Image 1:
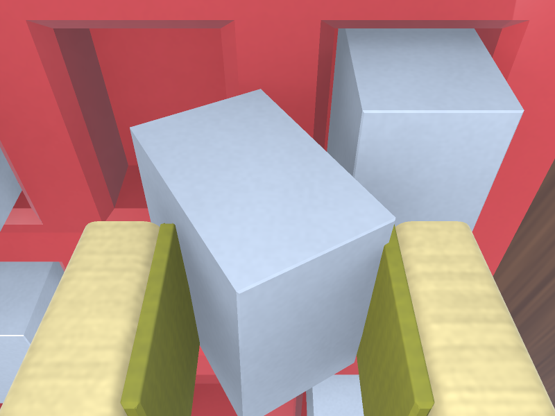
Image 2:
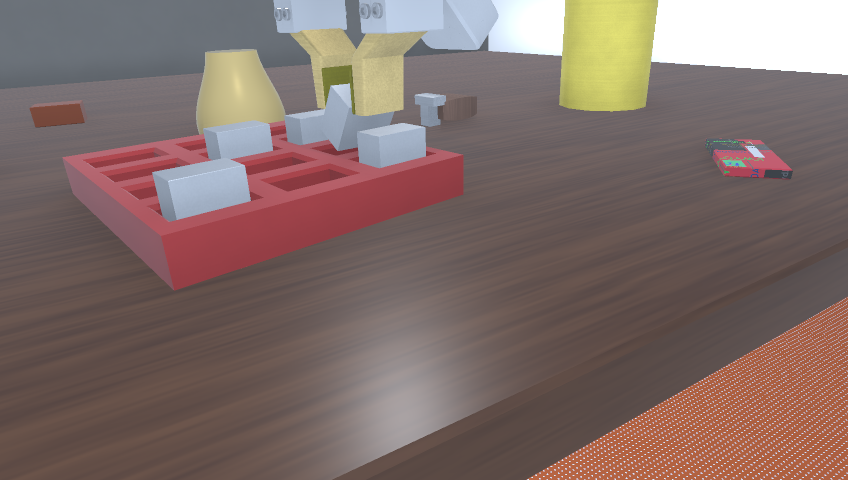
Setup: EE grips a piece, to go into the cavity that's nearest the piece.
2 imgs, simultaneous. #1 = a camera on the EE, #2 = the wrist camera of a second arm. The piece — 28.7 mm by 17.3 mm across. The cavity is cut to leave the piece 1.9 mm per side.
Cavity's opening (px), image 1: (156, 140)
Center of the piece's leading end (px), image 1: (206, 192)
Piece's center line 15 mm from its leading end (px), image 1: (258, 264)
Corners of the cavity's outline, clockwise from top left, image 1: (47, 35), (219, 35), (235, 216), (111, 216)
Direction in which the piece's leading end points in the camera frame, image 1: [-0.52, -0.62, 0.59]
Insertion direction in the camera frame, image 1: [0.00, -0.72, 0.70]
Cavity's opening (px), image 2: (351, 145)
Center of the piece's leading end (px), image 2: (352, 136)
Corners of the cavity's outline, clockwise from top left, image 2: (315, 148), (364, 137), (387, 143), (337, 154)
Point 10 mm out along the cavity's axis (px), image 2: (349, 127)
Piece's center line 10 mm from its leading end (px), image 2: (357, 120)
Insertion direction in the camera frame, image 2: [0.03, 0.92, 0.40]
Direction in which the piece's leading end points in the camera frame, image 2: [-0.31, 0.64, 0.70]
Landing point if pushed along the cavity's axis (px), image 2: (353, 149)
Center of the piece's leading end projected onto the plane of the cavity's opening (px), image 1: (211, 160)
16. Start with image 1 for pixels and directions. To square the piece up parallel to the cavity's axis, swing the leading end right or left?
Right
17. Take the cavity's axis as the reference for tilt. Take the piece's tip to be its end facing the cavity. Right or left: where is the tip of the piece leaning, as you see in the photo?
left
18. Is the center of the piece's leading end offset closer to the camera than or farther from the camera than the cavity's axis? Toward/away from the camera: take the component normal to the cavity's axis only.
Farther
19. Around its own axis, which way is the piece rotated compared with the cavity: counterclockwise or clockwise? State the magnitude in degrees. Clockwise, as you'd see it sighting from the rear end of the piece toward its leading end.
2° clockwise
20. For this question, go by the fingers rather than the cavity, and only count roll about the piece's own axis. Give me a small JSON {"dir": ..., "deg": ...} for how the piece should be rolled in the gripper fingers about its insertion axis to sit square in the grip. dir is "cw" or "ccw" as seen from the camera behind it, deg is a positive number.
{"dir": "ccw", "deg": 2}
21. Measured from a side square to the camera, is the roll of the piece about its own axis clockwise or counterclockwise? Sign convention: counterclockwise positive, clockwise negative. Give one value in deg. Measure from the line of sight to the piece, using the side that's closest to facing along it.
-21
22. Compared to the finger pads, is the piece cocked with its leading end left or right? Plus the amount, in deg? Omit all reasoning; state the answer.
31° left
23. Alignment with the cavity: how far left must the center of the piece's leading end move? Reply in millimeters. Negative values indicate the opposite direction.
8
